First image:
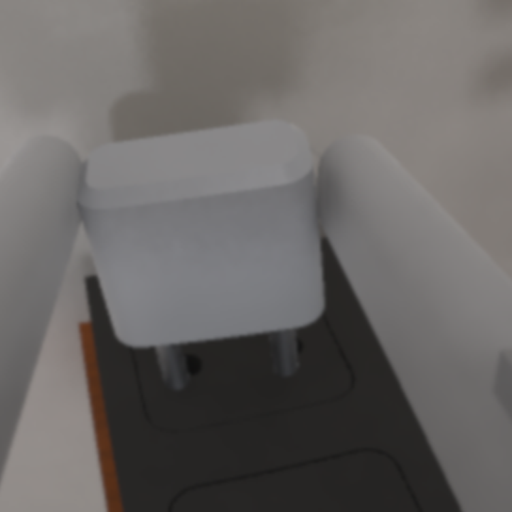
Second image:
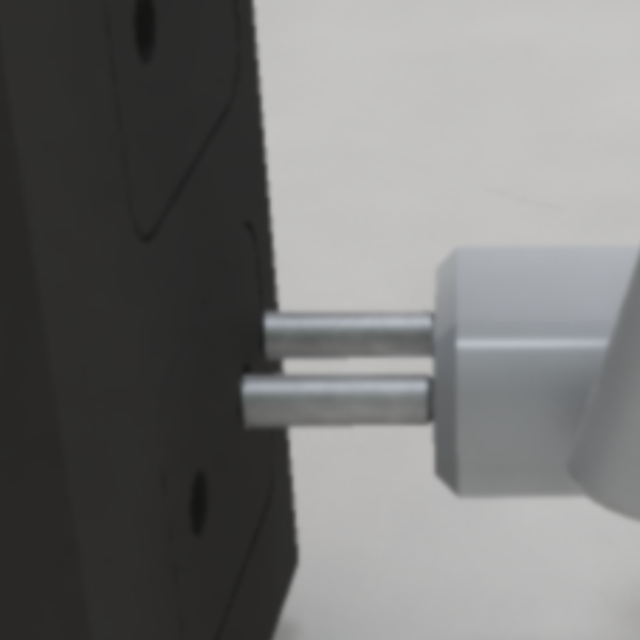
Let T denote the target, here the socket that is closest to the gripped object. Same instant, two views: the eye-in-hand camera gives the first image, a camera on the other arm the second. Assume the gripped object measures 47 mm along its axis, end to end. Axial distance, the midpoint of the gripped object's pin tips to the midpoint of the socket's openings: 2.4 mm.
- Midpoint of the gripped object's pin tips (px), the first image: (231, 375)
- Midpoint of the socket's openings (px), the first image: (238, 356)
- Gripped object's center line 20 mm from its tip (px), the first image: (216, 295)
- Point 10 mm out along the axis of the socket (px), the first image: (238, 317)
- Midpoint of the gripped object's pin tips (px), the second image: (251, 366)
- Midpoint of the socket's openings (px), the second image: (223, 446)
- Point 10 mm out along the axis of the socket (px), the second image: (335, 451)
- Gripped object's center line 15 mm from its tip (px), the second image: (422, 365)
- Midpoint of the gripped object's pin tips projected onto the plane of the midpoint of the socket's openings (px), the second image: (224, 365)
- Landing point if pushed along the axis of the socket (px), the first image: (231, 384)
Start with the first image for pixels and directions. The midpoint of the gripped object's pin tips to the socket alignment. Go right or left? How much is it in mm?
1.1 mm right
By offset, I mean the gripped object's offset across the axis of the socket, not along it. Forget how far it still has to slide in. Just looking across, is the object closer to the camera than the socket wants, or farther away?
closer
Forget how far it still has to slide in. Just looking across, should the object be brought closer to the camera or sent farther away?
farther away
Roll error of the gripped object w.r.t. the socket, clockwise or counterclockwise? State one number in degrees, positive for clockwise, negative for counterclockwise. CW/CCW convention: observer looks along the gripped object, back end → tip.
11
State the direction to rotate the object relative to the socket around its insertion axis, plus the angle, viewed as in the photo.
counterclockwise, 11°
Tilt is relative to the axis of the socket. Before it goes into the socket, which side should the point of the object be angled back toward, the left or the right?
It should be angled back toward the left.
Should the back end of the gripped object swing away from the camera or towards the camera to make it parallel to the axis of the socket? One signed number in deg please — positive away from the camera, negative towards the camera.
1
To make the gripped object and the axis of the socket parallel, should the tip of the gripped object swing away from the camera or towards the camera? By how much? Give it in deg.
1 degree towards
